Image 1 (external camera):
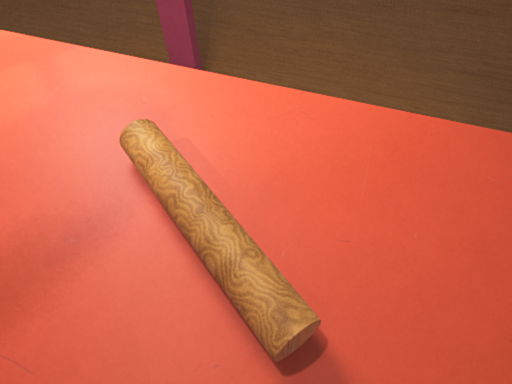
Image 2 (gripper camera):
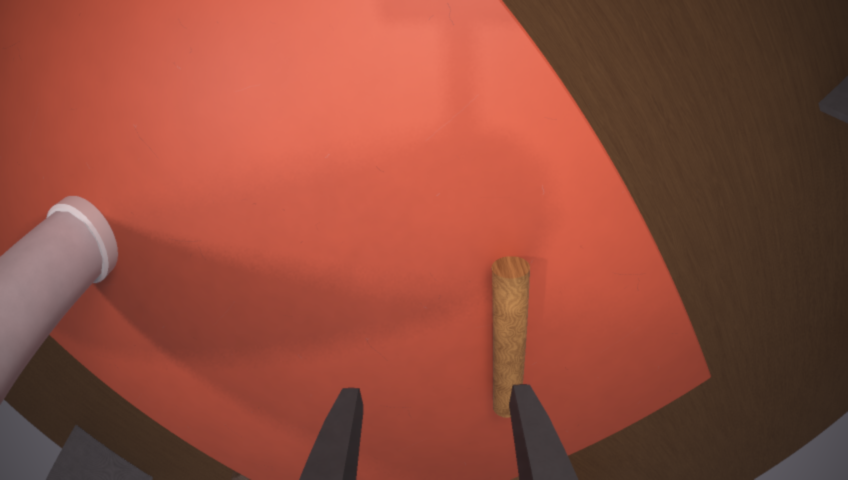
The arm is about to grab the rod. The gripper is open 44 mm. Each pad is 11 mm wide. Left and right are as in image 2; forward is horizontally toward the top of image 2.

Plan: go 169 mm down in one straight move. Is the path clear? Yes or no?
Yes
